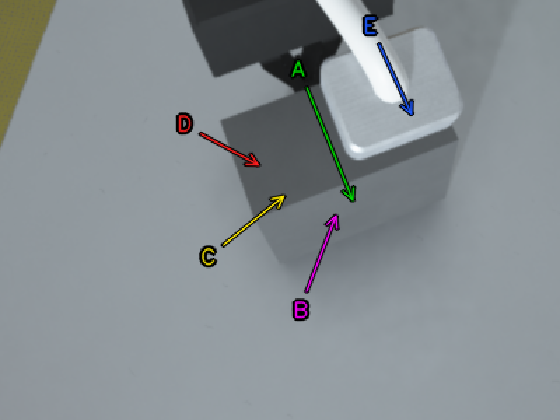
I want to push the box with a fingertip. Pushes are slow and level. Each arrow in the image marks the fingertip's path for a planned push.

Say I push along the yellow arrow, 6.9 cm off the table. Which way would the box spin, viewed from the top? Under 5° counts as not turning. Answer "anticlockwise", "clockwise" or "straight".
straight
